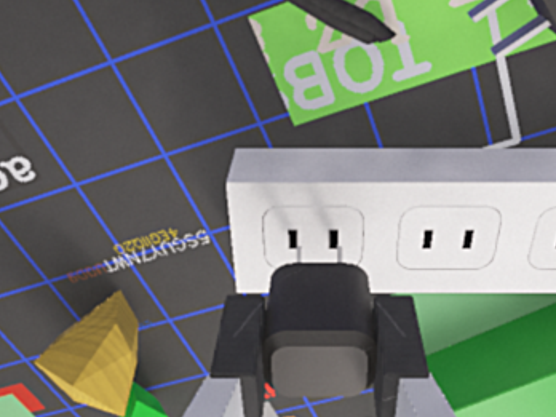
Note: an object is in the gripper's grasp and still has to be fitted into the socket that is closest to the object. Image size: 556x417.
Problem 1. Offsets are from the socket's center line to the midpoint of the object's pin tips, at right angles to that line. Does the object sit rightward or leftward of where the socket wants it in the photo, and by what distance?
Rightward, 2.0 mm

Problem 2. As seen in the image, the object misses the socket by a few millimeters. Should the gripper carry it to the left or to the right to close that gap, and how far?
To the left, 2.0 mm

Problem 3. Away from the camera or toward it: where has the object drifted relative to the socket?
Away from it

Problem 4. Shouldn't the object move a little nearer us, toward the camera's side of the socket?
Yes

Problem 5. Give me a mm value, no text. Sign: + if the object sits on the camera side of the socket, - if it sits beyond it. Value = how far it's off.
-4.4
